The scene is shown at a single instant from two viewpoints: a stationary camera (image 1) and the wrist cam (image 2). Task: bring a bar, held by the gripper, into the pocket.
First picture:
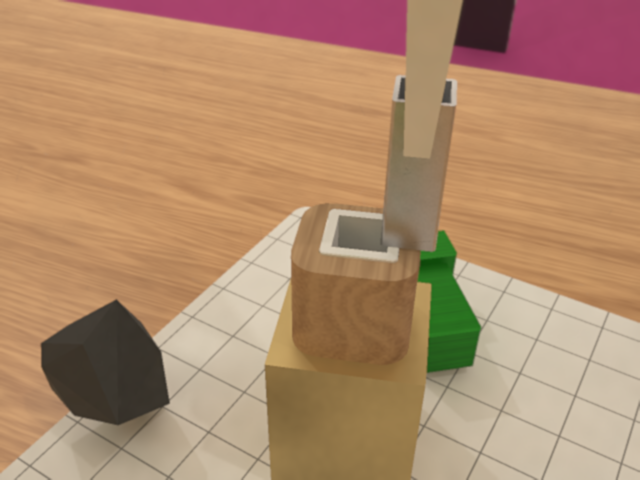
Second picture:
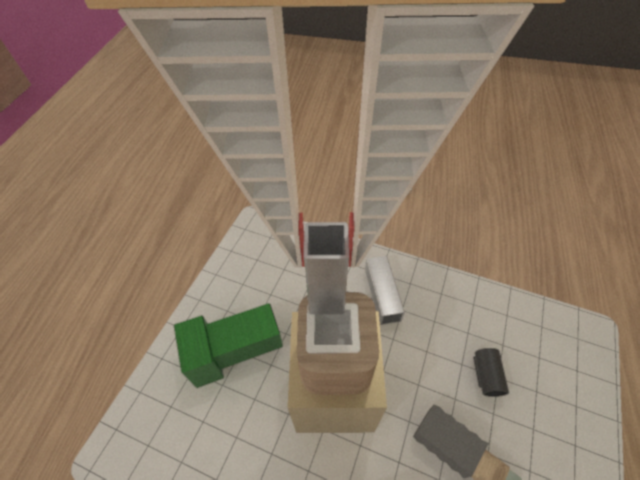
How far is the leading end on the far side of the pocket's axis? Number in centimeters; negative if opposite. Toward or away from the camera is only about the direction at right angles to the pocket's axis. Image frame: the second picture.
1.72
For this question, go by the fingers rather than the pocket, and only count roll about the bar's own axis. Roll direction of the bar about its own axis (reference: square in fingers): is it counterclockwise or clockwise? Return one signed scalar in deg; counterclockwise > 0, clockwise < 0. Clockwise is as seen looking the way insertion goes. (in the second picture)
0
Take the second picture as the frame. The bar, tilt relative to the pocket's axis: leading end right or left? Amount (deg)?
0°
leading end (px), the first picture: (409, 232)
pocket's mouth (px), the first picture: (362, 233)
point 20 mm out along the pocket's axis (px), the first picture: (364, 188)
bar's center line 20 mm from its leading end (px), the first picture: (414, 187)
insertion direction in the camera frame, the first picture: [-0.01, 0.79, 0.61]
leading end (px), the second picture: (326, 298)
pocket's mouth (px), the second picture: (332, 326)
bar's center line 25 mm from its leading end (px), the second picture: (326, 276)
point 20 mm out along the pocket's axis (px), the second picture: (333, 310)
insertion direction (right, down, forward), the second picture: [0.01, 0.59, 0.81]
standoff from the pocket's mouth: 0.02 cm
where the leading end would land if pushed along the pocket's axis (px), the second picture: (326, 298)
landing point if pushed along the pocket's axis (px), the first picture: (409, 232)
